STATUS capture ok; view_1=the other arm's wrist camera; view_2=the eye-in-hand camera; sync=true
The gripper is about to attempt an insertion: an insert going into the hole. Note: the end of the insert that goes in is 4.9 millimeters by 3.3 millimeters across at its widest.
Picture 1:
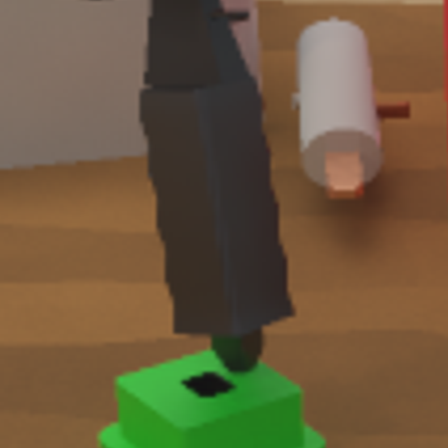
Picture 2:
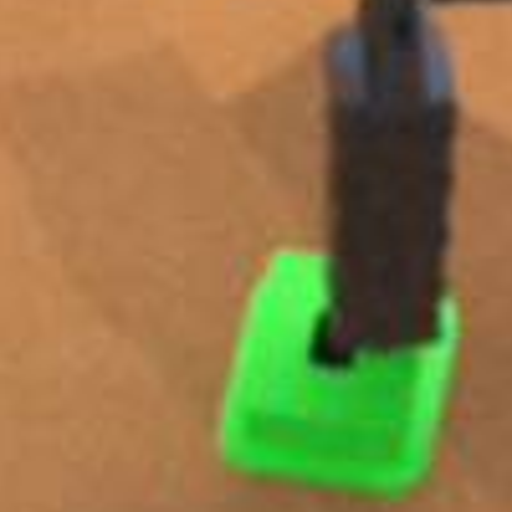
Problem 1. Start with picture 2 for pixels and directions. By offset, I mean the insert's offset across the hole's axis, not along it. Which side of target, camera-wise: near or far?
Near.
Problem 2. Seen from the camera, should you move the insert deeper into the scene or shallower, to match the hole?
Deeper
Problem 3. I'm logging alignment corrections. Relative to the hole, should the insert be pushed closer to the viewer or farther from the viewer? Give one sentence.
It should be pushed farther from the viewer.
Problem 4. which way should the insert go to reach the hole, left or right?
left
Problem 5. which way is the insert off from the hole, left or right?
right
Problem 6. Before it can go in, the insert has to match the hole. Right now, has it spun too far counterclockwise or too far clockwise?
counterclockwise
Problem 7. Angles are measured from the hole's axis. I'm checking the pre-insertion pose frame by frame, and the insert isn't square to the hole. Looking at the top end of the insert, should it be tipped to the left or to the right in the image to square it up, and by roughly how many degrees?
To the left, about 4°
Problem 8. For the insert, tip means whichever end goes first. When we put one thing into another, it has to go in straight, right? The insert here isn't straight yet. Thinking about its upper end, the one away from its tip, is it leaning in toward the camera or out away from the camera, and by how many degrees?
Out away from the camera, 12 degrees.
